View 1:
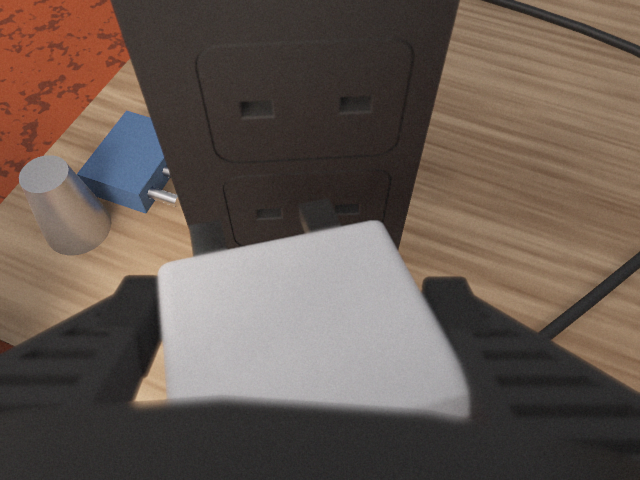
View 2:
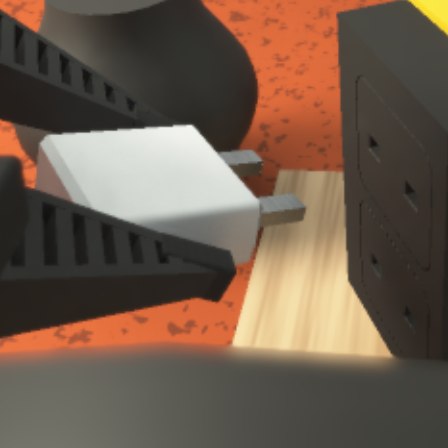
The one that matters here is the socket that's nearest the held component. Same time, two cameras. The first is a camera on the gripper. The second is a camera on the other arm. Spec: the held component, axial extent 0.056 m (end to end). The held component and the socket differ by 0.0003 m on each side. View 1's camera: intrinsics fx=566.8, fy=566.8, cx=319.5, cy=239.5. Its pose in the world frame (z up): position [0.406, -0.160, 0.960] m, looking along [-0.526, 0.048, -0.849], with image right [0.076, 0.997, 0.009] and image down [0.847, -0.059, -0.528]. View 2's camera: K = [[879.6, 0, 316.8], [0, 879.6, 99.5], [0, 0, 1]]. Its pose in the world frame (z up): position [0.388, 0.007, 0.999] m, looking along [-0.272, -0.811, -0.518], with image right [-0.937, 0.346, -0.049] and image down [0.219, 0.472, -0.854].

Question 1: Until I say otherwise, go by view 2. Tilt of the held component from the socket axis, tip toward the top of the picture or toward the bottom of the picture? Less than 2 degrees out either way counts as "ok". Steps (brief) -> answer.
Tip at [278, 183]
30 mm back along its center line: [168, 196]
If it were straight, that would be at [161, 213]
The difference has a component of 14.3 px toward the top of the picture
At about 4.19 px/mm, that's 14.3 / 4.19 = 3.4 mm
Its rear end leans asin(3.4 / 30) = 7° that way, so its tip points toward the bottom of the picture
Answer: Down
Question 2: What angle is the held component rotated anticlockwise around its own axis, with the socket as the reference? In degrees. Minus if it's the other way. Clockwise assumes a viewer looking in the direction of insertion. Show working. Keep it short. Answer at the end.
Across its tip, its midline runs from [276, 190] to [279, 176]
Matched to the socket, that would run from [276, 190] to [279, 176]
So it's rolled about 0°
Answer: 0
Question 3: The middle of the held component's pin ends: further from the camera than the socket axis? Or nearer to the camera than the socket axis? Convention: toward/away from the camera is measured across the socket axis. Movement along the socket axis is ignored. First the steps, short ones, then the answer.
View 2: tip at [278, 183], socket at [391, 170]
View 1: tip at [260, 217], socket at [306, 107]
Let g be the gap along the axis, d the offset away from view 2's camera, and s the offset downward in view 2
s ≈ -3.9 mm
In view 2 it looks 28.5 mm out along the axis: 0.94 g + 0.33 d = 28.5
In view 1 it looks -11.1 mm across the axis (right is positive): -0.82 d + 0.57 s = -11.1
Solving: g = 26.5 mm, d = 10.8 mm
Answer: Further
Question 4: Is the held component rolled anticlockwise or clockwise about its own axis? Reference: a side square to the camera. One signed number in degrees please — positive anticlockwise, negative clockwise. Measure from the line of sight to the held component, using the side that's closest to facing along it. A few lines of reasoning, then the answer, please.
Across its tip, its midline runs from [276, 190] to [279, 176]
Square to the camera, that would run from [278, 191] to [277, 175]
So it's rolled about 35° clockwise
Answer: -35
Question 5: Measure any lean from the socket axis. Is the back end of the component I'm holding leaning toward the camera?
Yes.
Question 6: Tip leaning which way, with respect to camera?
Away from the camera.
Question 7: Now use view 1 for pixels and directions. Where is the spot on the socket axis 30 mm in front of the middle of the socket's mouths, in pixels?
[316, 219]
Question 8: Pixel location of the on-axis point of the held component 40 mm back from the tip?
[309, 379]
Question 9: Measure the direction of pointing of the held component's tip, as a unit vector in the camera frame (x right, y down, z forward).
[-0.26, -0.63, 0.73]
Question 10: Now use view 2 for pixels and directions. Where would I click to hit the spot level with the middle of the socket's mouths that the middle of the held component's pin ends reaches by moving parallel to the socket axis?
[374, 158]
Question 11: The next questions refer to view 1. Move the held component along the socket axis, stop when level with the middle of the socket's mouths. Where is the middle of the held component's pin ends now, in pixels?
[258, 121]
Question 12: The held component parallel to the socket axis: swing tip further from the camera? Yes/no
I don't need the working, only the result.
No
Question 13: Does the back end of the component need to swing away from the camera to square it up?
Yes
